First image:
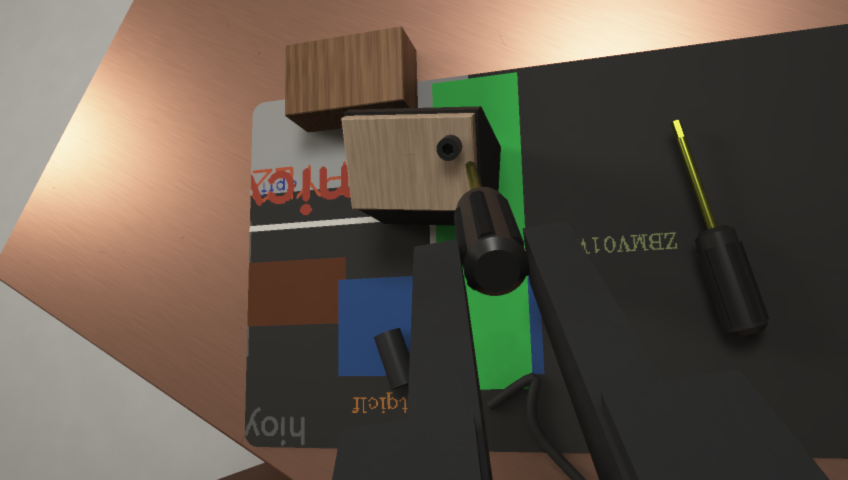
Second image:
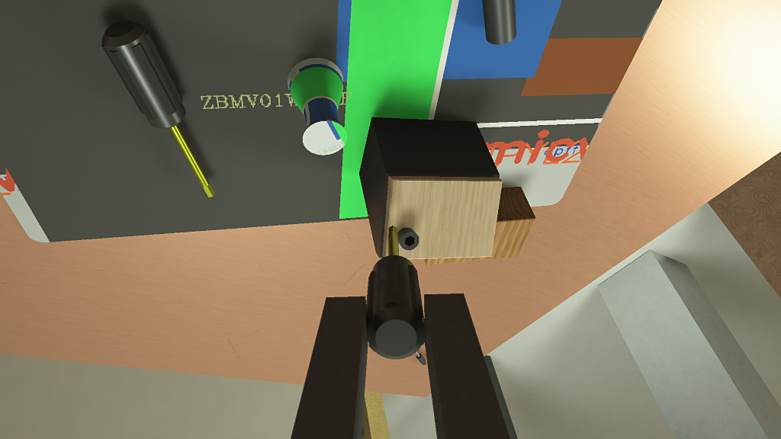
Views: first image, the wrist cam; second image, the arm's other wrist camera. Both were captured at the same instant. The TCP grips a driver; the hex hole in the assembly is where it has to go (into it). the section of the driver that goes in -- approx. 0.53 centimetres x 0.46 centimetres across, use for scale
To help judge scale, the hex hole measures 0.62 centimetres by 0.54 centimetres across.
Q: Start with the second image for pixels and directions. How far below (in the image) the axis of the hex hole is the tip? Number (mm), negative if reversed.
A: -8.4
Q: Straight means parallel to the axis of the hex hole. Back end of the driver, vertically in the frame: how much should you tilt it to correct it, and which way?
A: 2°, down
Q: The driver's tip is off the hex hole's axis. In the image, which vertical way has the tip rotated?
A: Down
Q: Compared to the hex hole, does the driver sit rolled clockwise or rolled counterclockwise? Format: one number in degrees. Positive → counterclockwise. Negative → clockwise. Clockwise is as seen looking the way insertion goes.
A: 6
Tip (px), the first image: (470,165)
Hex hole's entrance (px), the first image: (447,149)
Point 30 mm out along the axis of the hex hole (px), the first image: (431,166)
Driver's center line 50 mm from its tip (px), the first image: (478,199)
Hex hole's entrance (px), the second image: (409,241)
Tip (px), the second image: (392,229)
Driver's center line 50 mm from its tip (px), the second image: (393,263)
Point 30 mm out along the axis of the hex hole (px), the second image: (427,261)
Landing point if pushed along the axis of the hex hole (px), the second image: (391,228)
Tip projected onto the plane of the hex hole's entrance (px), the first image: (471,164)
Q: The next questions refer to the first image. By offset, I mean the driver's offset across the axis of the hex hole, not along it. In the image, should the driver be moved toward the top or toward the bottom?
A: Top
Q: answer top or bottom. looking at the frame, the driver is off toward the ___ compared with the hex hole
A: bottom
